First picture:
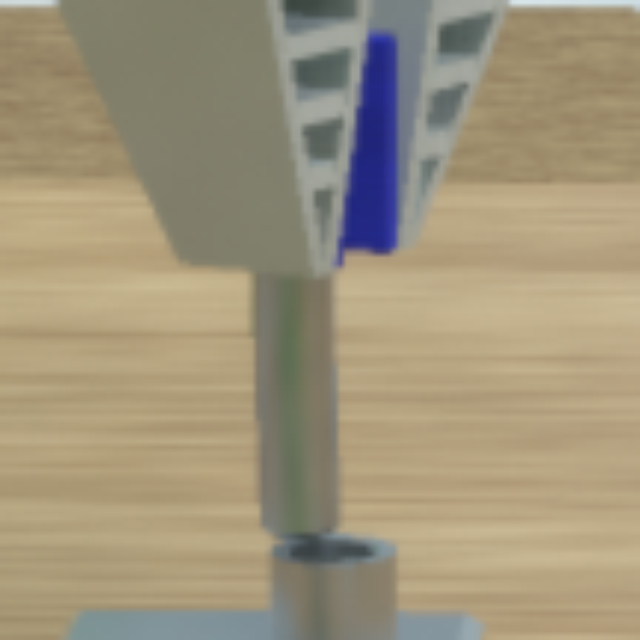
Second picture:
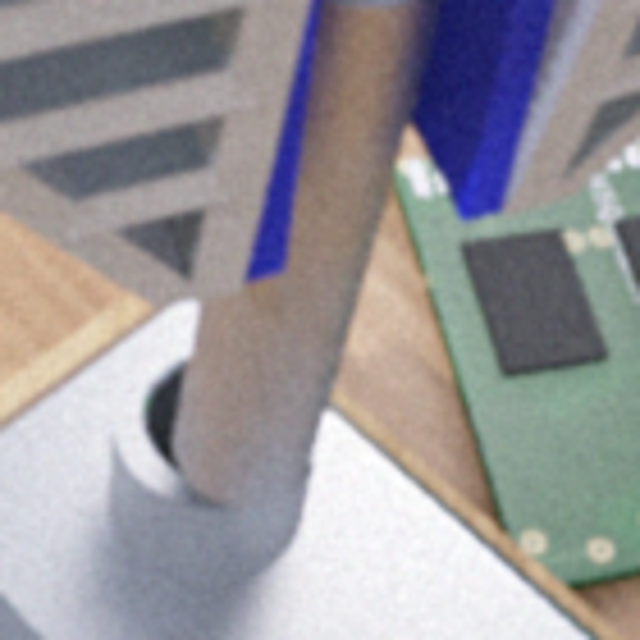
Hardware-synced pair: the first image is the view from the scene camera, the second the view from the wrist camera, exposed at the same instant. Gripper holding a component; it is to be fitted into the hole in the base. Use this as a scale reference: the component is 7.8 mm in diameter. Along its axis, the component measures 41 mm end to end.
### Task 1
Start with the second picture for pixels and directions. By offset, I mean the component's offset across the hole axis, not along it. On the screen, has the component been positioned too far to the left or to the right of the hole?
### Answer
It has been positioned too far to the right.
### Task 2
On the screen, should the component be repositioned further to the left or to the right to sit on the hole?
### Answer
It should be repositioned further to the left.
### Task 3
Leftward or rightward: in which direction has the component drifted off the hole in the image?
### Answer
Rightward
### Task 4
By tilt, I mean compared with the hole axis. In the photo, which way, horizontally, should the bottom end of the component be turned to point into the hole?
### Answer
Right
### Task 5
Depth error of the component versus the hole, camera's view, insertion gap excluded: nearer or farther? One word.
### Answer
nearer
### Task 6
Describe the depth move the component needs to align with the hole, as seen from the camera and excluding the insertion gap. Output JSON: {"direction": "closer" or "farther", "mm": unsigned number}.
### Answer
{"direction": "farther", "mm": 3.1}
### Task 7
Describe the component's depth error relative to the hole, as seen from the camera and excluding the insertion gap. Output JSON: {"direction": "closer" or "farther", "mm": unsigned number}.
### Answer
{"direction": "closer", "mm": 3.1}
